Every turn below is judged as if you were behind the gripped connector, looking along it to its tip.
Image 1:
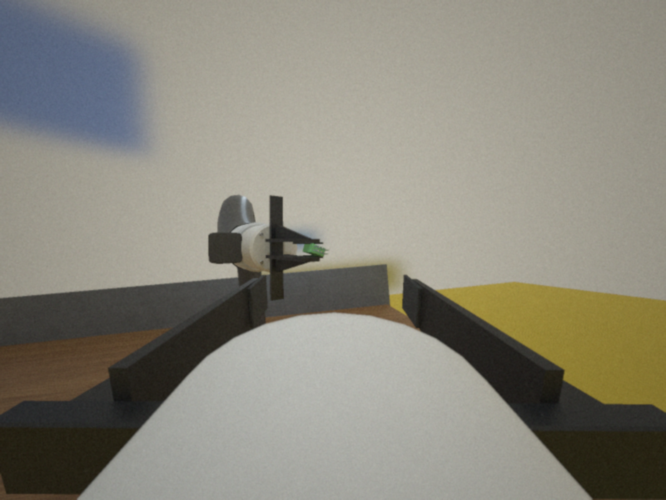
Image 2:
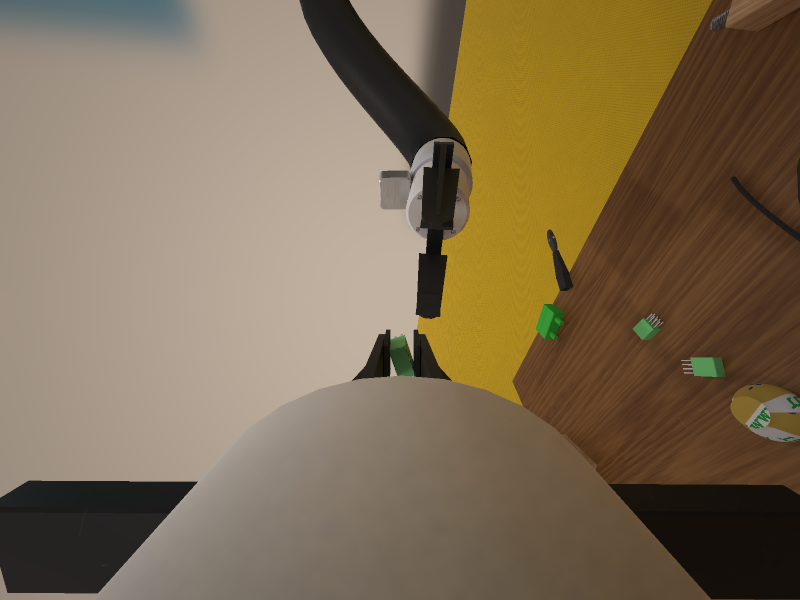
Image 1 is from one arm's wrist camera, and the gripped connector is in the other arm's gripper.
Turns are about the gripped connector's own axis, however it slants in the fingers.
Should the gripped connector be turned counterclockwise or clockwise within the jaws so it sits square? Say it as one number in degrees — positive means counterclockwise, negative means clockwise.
-18
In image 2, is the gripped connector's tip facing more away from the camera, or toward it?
Away
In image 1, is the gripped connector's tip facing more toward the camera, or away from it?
Toward
